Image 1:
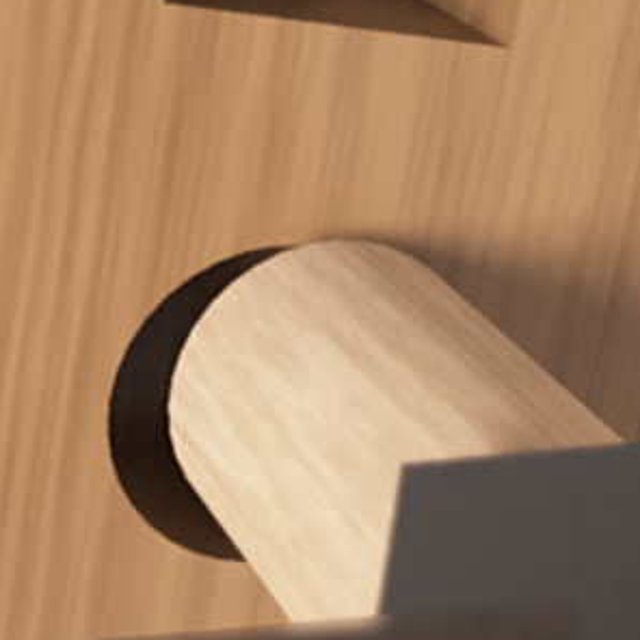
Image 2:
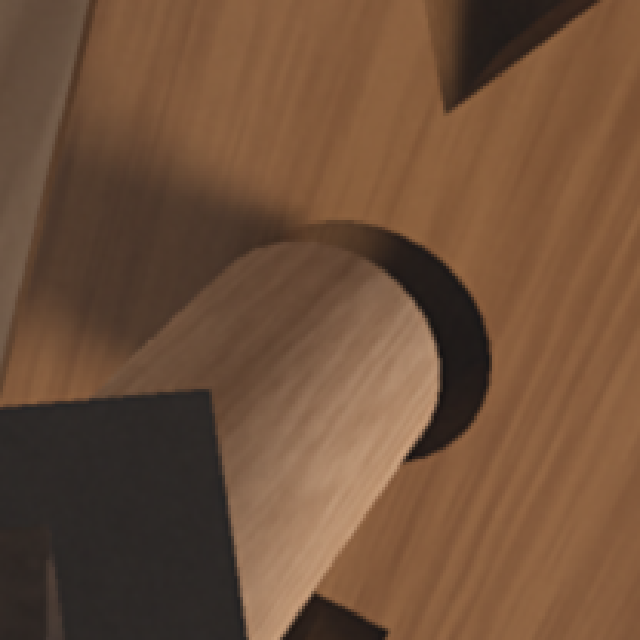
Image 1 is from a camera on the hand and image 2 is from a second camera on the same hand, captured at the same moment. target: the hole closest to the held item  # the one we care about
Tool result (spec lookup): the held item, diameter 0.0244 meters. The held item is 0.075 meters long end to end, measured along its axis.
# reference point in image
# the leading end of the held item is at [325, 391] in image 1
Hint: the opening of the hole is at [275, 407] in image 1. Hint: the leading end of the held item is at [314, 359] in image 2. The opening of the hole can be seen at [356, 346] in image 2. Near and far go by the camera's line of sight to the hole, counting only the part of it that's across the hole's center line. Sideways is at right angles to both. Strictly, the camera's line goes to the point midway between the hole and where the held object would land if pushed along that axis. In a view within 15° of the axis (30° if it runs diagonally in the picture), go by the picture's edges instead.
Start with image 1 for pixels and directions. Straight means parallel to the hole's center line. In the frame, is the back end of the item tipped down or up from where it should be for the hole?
down
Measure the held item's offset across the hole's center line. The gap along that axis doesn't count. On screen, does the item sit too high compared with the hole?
Yes
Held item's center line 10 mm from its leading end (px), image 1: [374, 445]
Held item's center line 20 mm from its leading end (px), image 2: [234, 453]
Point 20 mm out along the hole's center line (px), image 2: [281, 447]
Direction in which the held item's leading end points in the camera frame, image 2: [0.46, -0.40, 0.79]
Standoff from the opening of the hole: 0.19 cm
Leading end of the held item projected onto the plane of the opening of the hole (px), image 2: [321, 351]
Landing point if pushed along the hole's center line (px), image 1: [317, 382]
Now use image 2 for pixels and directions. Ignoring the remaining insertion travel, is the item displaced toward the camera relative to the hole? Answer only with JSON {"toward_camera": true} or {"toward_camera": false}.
{"toward_camera": false}
